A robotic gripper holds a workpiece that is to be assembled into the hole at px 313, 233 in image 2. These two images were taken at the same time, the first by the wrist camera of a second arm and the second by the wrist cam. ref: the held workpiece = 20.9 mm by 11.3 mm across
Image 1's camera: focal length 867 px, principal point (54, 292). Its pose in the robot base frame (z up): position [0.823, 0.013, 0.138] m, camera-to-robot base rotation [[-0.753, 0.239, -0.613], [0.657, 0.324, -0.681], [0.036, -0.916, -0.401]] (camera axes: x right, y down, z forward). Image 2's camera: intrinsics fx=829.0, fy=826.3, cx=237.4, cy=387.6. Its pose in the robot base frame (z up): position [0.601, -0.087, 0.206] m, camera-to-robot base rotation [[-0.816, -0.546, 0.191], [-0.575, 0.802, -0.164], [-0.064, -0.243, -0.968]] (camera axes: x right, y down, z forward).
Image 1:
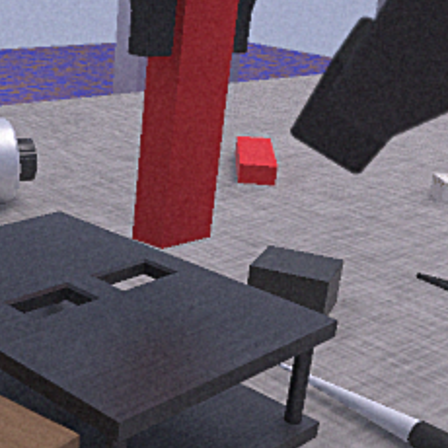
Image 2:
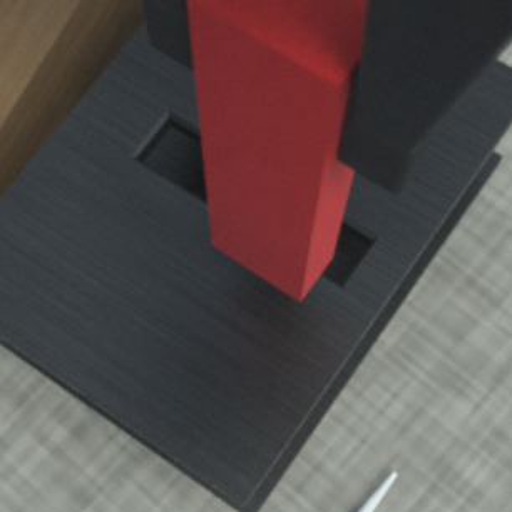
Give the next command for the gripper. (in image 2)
Tilt the workpiece's back end 3° left, pivoting on its lower end. Shift the workpiece 8.6 mm right and 11.0 mm farther from the camera. Then push it straight in.
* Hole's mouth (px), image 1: (134, 273)
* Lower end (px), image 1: (171, 237)
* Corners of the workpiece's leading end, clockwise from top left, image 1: (131, 238), (180, 227), (210, 237), (161, 249)
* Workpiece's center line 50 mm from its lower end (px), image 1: (189, 58)
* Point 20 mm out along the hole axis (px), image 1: (139, 211)
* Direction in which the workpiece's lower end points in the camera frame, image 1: [-0.05, 0.93, 0.35]
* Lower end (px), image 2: (272, 251)
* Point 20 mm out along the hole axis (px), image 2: (316, 190)
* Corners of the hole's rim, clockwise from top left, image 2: (288, 186), (372, 237), (340, 282), (255, 230)
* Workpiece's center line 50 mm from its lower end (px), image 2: (282, 106)
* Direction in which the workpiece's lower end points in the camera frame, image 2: [0.01, 0.24, 0.97]
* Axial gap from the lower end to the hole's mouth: 15.9 mm
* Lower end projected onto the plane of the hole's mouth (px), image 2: (274, 281)
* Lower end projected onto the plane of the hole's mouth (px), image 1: (166, 288)
